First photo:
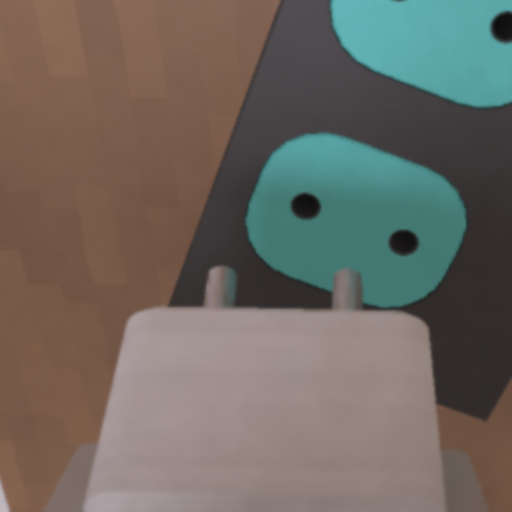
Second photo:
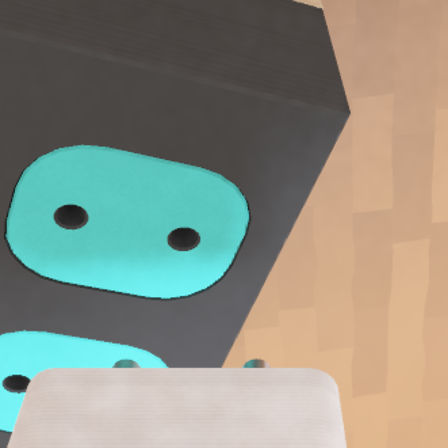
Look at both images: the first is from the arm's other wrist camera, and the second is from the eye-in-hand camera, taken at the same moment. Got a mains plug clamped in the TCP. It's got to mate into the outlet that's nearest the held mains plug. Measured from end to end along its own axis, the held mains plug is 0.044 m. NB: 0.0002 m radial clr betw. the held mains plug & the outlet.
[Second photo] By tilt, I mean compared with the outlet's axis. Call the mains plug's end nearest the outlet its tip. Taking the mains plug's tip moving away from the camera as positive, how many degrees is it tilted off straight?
16°
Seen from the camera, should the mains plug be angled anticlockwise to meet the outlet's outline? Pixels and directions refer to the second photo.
No
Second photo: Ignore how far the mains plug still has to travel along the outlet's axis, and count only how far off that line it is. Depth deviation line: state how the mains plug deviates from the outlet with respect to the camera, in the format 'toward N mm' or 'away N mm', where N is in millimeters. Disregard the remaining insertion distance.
away 4.6 mm
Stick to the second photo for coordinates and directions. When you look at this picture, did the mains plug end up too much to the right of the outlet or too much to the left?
right
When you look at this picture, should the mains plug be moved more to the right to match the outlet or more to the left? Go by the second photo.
left
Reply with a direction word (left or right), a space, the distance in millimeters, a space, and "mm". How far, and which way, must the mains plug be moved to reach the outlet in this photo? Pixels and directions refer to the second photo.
left 9.7 mm
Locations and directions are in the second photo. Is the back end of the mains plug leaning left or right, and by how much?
Left, 5°
